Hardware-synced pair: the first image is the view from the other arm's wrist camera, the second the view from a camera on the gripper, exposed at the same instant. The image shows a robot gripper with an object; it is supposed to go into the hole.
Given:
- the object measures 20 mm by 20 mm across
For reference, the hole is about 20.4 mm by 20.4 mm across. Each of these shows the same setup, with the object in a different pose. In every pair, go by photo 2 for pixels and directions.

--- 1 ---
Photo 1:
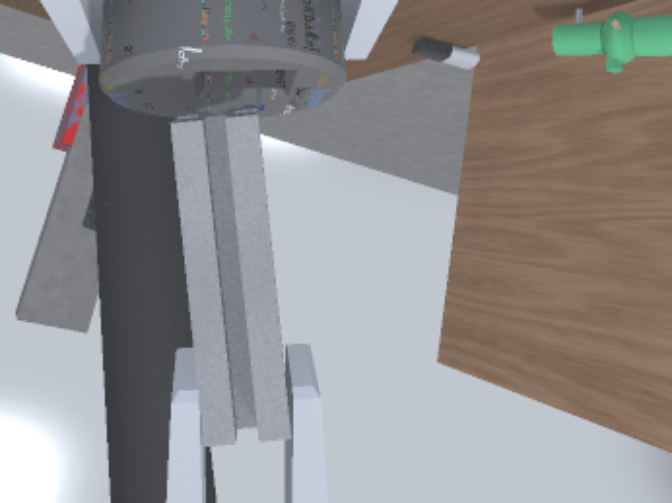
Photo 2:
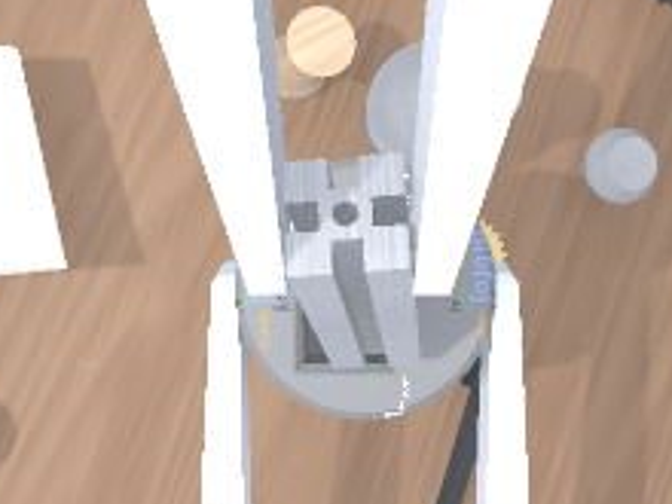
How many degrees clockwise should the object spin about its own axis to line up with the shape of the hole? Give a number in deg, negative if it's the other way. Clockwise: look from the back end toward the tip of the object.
4
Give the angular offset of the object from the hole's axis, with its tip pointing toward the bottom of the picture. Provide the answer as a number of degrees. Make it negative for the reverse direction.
20
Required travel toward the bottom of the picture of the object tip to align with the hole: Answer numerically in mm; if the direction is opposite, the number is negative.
0.5
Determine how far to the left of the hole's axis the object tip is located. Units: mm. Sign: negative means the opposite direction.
-6.8
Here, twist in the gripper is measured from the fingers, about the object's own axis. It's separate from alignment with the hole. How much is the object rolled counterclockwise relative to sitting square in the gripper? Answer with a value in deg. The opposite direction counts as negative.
3
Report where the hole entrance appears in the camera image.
(345, 322)
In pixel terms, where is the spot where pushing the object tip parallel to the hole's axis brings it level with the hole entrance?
(373, 320)

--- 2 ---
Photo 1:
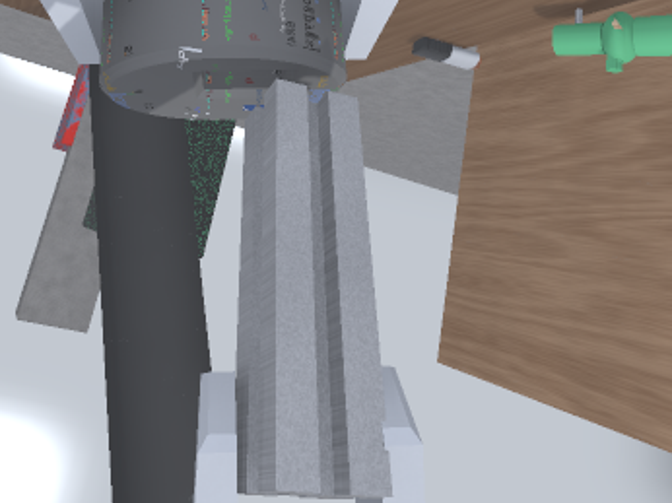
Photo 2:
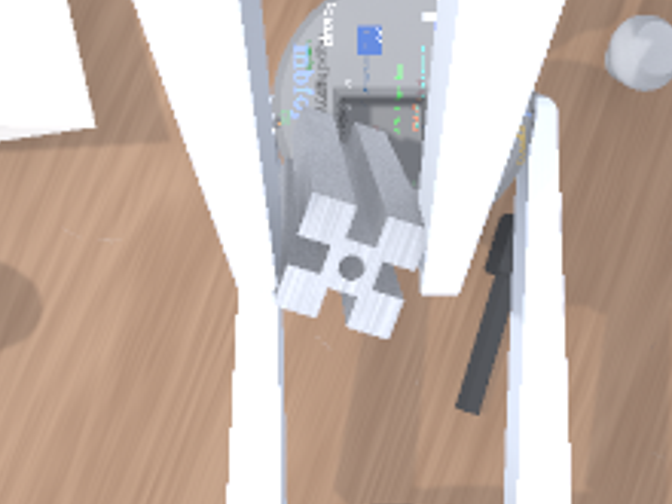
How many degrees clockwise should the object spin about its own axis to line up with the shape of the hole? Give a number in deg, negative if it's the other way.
-19
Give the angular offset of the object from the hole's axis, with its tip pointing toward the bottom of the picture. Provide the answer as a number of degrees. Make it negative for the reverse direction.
-17
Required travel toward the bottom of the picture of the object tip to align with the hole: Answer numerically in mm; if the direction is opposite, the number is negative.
-5.4
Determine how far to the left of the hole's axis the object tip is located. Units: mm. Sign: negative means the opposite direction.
12.8
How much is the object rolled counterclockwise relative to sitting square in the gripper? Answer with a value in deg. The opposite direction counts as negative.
-19
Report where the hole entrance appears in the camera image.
(384, 138)
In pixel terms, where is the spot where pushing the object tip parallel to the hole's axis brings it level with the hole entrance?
(330, 161)

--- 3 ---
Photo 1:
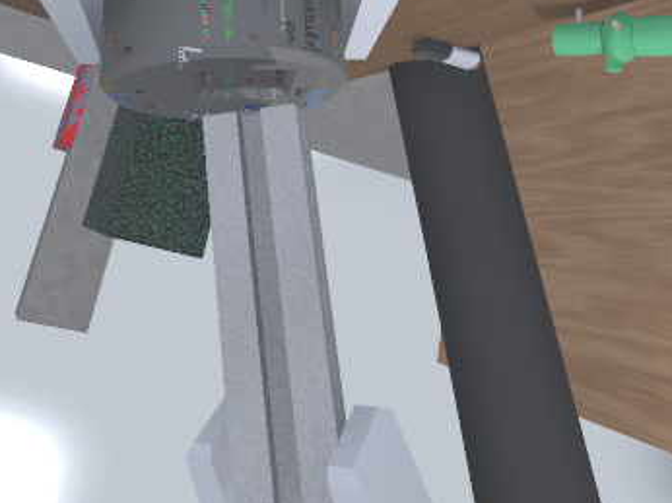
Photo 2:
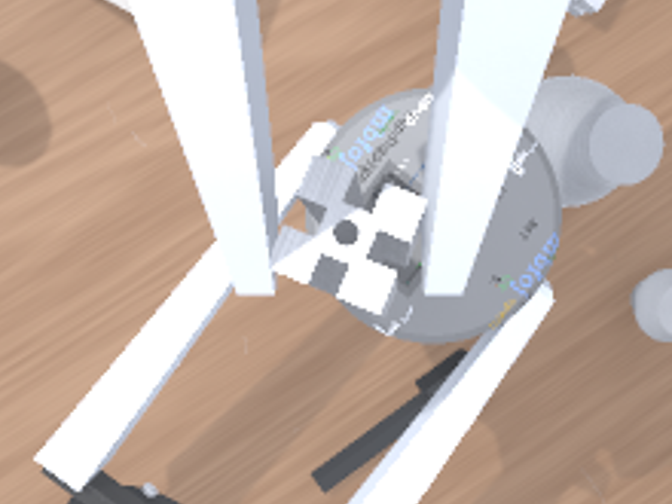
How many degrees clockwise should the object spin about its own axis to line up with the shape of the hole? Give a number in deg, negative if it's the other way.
14
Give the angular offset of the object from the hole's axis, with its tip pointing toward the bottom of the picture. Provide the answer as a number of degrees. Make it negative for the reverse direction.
4
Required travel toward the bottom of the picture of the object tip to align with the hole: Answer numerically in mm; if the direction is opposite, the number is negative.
-7.8
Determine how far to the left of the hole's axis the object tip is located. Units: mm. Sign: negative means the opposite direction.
8.9
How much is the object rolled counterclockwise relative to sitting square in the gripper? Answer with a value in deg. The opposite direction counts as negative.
-23
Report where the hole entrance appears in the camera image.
(398, 229)
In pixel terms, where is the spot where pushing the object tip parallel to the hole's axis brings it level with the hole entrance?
(362, 260)

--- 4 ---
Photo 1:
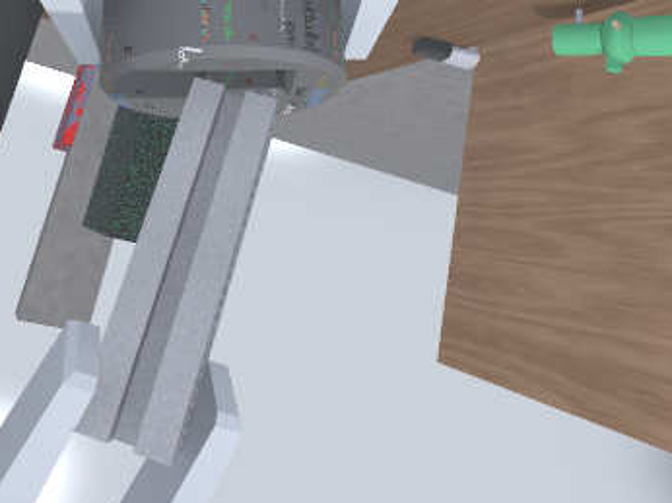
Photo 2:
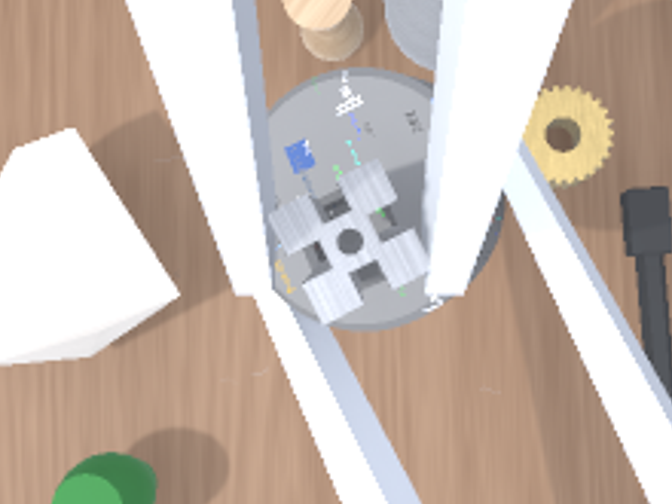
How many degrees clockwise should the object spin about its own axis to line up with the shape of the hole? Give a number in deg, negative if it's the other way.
3
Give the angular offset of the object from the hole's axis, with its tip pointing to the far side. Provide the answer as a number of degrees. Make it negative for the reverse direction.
19
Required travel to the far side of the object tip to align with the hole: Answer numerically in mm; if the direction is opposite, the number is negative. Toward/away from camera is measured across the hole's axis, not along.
1.6
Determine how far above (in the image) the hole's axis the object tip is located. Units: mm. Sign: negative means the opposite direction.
1.0
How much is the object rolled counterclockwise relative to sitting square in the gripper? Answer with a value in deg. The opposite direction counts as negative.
27
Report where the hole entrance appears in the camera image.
(350, 239)
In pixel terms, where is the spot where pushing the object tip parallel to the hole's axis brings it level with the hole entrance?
(355, 234)
